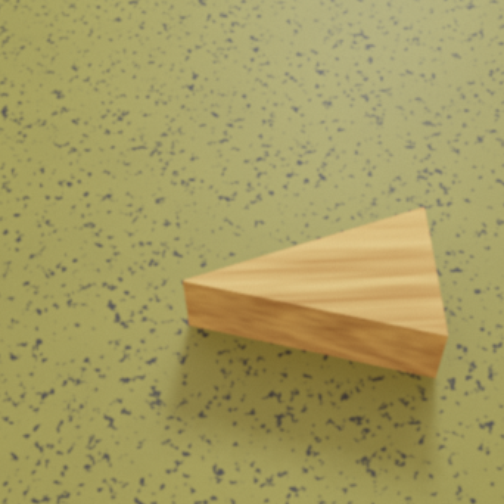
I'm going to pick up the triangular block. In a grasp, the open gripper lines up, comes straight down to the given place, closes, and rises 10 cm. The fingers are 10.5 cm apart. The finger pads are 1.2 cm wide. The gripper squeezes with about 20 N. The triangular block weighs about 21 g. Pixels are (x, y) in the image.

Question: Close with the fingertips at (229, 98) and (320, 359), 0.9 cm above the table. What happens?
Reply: It's held firmly, and lifts cleanly.
